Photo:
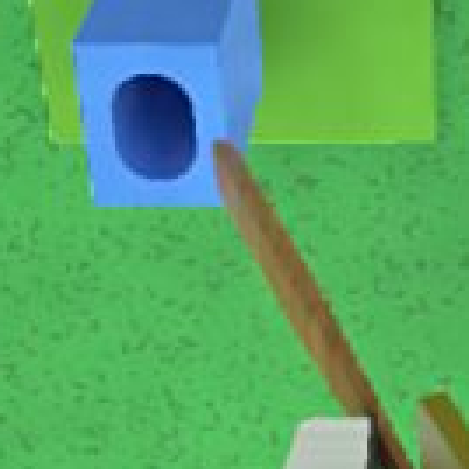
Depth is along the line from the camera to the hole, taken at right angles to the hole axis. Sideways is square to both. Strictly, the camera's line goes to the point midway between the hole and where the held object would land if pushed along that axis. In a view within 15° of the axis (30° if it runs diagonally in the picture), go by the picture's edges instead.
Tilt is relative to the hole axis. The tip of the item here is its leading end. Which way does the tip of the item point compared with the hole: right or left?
Left

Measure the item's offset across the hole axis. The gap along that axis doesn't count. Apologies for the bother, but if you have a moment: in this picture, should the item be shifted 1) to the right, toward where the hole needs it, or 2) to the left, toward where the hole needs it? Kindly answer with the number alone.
2

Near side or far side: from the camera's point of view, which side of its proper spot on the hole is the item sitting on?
Near side
